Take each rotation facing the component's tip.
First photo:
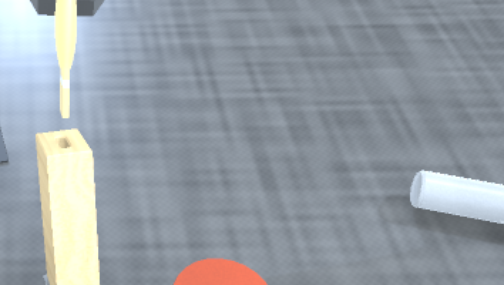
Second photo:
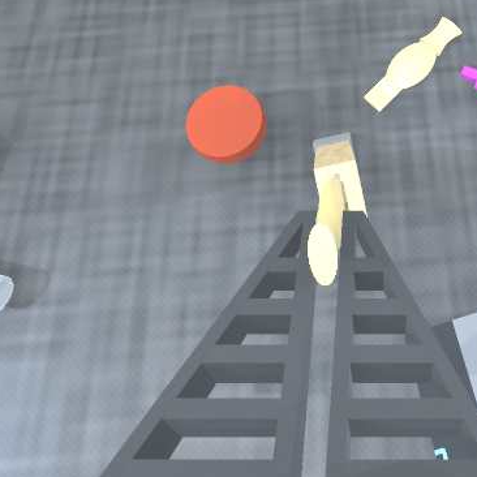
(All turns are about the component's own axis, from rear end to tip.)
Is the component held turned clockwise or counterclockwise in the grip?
Clockwise

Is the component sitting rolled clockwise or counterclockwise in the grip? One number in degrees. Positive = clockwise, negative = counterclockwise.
7
